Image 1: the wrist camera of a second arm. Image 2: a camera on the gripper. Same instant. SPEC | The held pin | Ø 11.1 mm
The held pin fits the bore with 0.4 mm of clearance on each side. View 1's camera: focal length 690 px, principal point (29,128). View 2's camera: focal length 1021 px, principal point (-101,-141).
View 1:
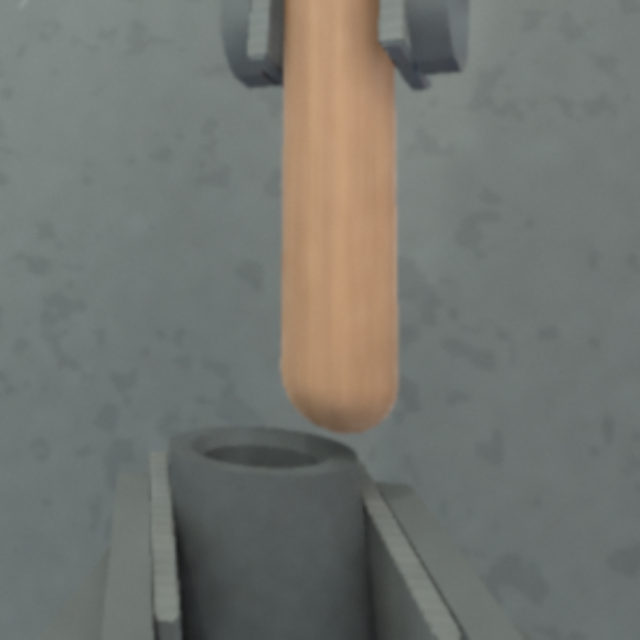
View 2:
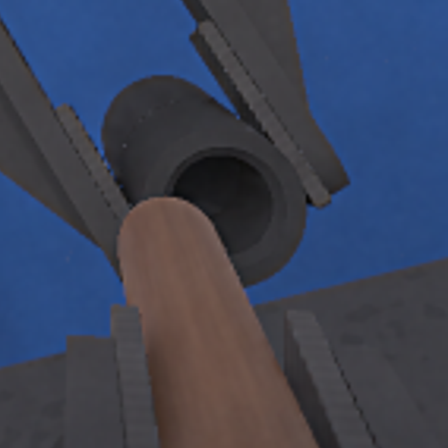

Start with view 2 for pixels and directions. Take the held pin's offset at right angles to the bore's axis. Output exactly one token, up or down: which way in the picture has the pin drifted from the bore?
down
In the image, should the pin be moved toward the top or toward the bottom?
Top
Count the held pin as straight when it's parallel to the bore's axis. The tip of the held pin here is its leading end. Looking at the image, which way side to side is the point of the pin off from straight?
Right
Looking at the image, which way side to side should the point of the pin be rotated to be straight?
Left
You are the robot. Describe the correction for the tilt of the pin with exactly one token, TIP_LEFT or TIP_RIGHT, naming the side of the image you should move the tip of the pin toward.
TIP_LEFT
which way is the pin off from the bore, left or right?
left
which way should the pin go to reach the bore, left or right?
right
